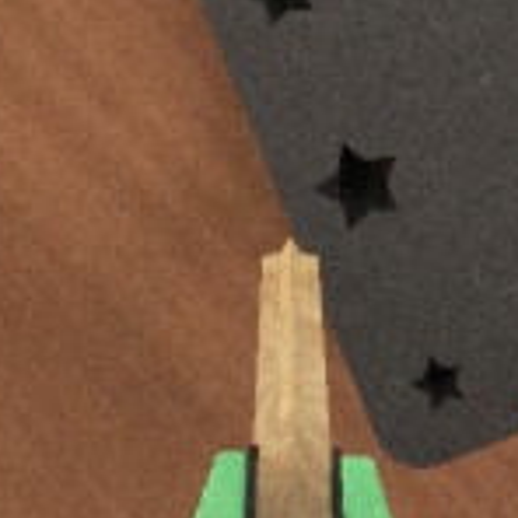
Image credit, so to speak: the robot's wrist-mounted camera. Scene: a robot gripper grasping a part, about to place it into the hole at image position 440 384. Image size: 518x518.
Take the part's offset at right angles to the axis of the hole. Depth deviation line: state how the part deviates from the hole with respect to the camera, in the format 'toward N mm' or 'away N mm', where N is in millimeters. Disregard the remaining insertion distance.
toward 26 mm

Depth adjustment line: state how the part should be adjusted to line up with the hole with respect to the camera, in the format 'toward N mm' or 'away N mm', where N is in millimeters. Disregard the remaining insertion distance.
away 26 mm

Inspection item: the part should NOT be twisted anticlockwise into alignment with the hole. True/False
False

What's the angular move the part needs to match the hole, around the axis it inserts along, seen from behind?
23 degrees counterclockwise

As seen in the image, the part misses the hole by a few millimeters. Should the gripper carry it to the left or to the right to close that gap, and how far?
To the right, 21 mm

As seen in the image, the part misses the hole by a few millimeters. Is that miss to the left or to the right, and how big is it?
To the left, 21 mm
